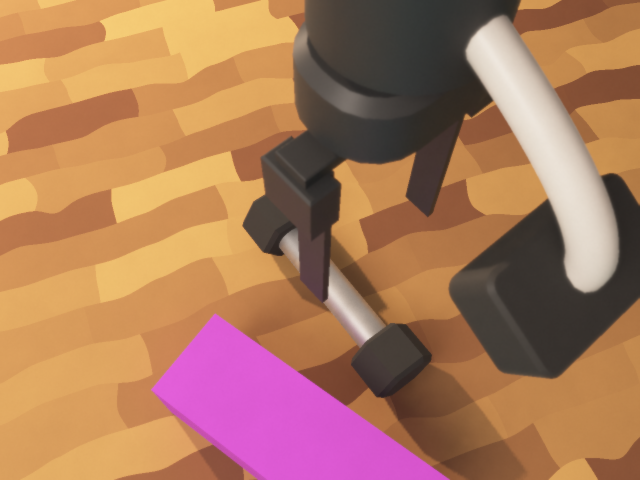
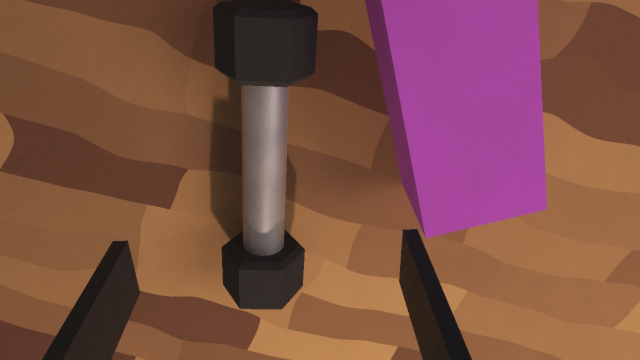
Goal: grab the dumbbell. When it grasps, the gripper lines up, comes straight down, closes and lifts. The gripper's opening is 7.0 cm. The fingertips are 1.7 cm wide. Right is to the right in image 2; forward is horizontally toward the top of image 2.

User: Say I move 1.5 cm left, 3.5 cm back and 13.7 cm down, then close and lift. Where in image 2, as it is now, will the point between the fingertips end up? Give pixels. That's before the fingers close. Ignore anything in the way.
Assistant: (255, 163)

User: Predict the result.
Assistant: It's held firmly, and lifts cleanly.

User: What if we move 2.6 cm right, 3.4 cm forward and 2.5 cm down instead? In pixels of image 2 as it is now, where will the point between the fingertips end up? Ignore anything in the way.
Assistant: (360, 106)
